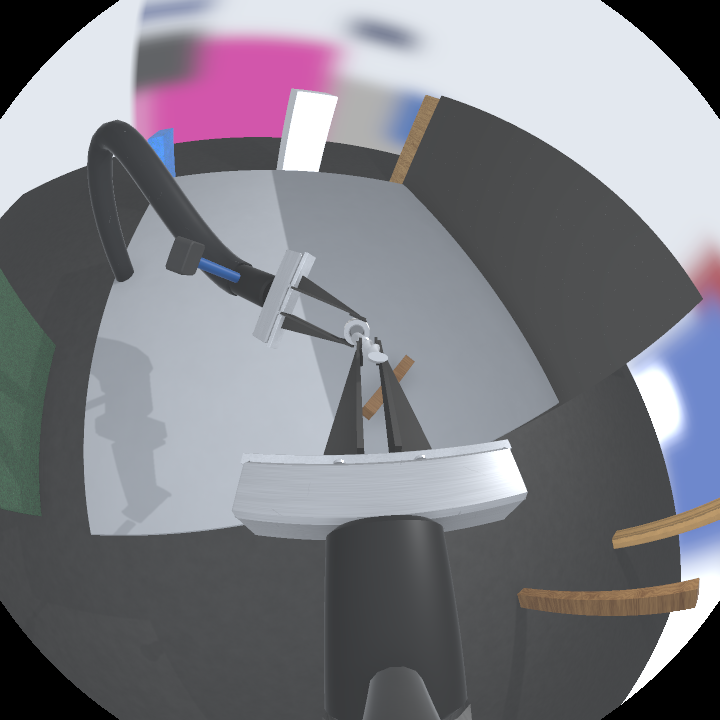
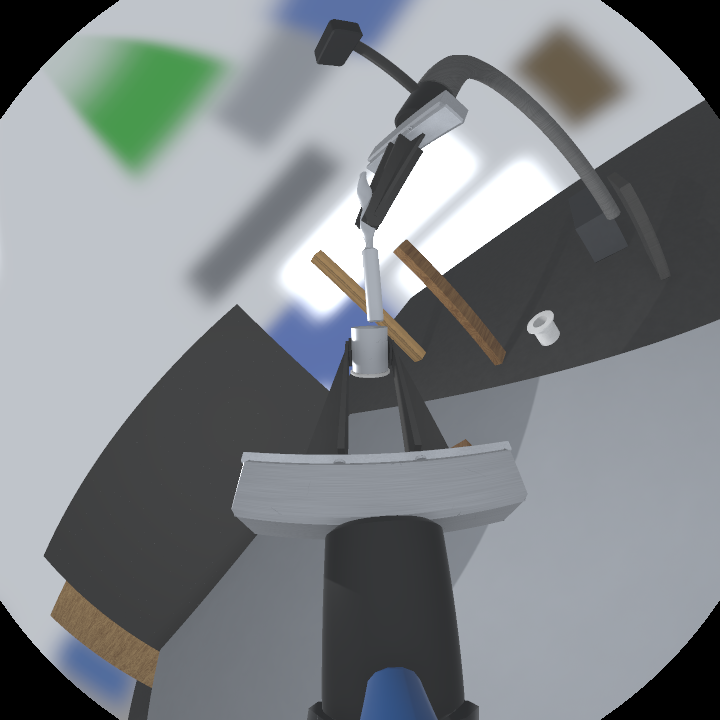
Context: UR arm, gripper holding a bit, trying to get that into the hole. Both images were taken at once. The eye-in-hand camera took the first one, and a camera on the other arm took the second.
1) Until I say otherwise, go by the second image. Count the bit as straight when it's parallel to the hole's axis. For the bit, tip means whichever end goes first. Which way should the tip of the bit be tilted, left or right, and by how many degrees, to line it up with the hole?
Left, 3 degrees
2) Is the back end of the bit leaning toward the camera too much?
No
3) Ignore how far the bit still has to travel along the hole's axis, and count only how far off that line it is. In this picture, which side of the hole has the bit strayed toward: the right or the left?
It has strayed toward the right.
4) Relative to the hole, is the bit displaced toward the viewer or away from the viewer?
Away from the viewer
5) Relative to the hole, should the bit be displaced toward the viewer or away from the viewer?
Toward the viewer
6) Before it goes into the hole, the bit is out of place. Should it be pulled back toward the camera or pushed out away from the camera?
Pulled back
